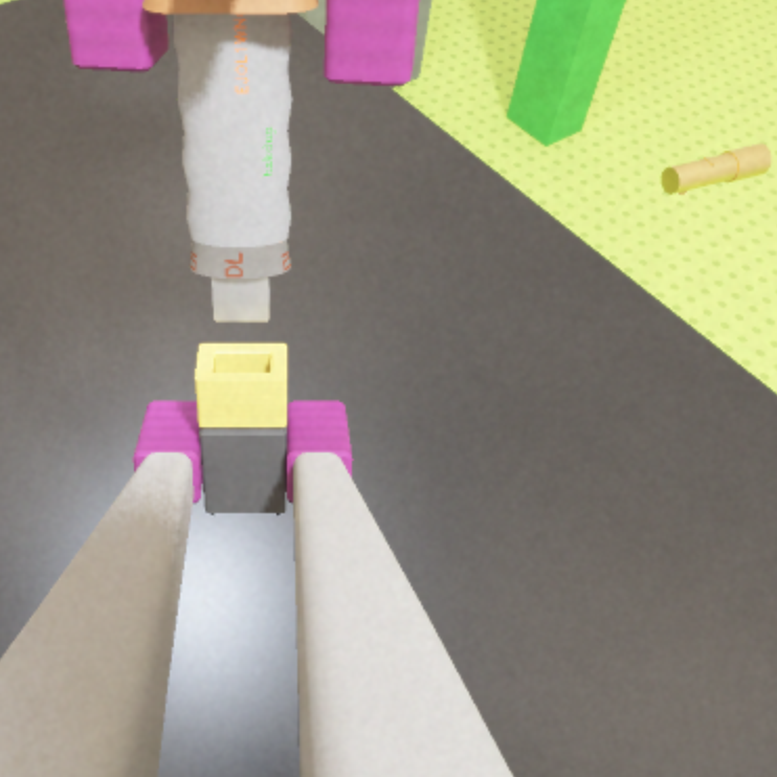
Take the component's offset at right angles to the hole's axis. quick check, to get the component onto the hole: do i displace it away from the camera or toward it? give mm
toward the camera, 0.8 mm
